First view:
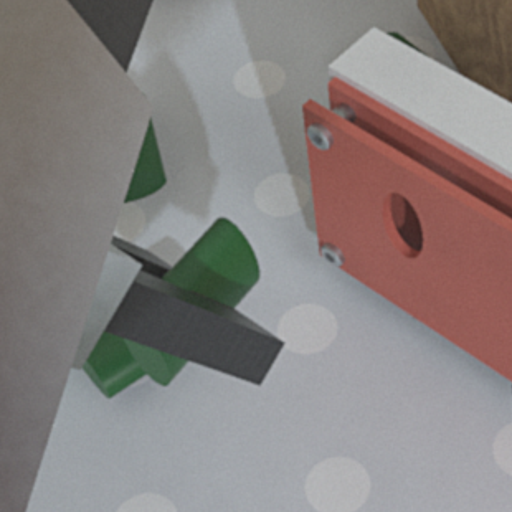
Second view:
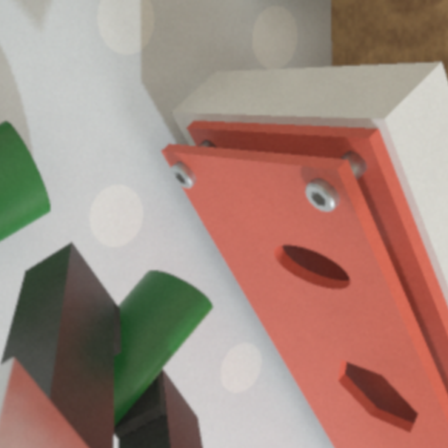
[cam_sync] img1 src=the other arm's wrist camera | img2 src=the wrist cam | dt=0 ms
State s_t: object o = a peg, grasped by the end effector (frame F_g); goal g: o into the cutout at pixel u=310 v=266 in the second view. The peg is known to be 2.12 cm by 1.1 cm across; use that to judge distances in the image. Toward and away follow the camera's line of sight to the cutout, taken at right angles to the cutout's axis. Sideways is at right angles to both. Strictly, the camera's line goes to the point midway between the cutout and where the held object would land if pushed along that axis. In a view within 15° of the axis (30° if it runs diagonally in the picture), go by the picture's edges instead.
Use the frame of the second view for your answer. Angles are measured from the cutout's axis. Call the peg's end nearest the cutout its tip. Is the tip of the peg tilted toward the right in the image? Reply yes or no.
no

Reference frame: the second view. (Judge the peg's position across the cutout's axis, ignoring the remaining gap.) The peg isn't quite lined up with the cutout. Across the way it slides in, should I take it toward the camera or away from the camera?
away

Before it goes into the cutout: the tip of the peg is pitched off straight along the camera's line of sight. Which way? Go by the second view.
Toward the lens

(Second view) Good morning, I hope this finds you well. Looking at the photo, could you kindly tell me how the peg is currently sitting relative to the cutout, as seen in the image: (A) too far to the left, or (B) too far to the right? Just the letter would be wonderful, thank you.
A

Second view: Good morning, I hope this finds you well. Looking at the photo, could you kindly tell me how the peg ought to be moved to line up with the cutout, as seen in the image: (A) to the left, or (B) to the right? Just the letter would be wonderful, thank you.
B

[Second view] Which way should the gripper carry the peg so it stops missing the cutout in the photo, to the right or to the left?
It should carry it to the right.
